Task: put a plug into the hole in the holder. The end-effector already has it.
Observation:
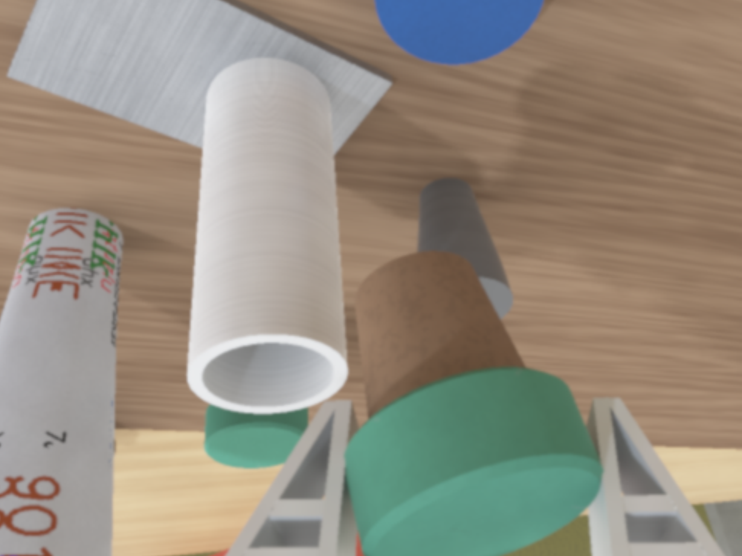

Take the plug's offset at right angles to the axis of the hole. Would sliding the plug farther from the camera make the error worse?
No
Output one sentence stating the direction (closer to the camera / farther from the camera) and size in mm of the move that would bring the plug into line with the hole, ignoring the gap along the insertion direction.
Move it 28.2 mm farther from the camera.
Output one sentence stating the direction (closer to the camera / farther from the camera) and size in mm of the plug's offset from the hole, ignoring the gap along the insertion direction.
The plug is 28.2 mm closer to the camera.
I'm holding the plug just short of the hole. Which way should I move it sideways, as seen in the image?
Left.
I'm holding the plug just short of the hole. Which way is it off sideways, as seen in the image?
Right.
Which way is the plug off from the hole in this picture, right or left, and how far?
Right, 22.3 mm
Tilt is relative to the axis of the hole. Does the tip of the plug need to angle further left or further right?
Further right
